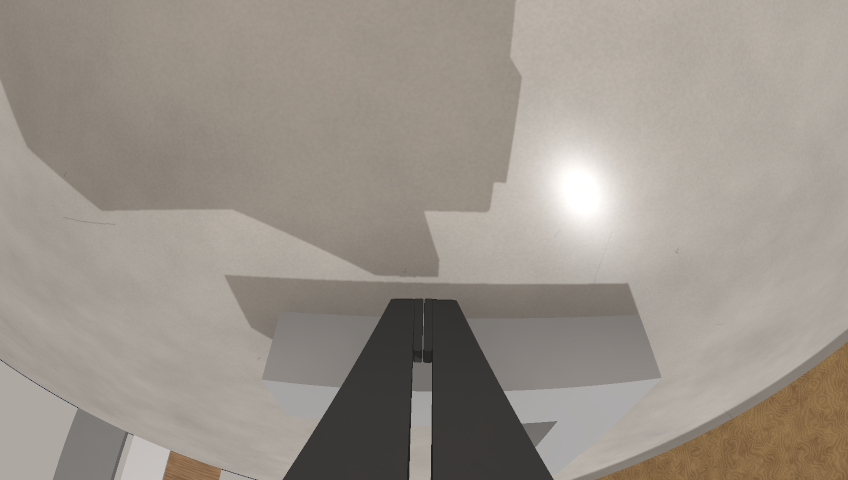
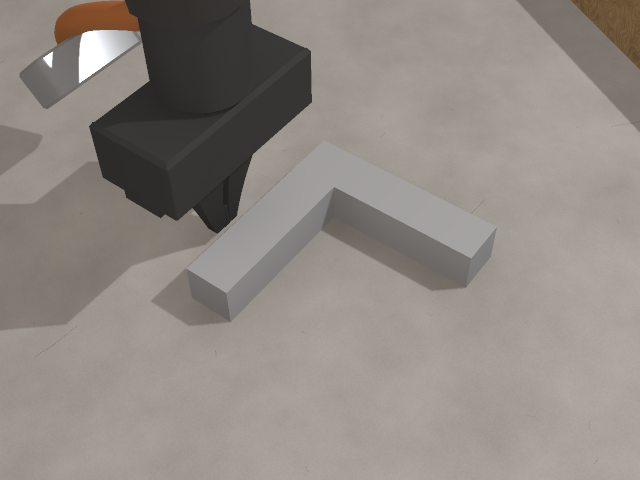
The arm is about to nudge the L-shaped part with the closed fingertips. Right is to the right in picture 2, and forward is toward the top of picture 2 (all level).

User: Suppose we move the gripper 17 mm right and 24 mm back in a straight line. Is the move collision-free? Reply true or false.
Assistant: false
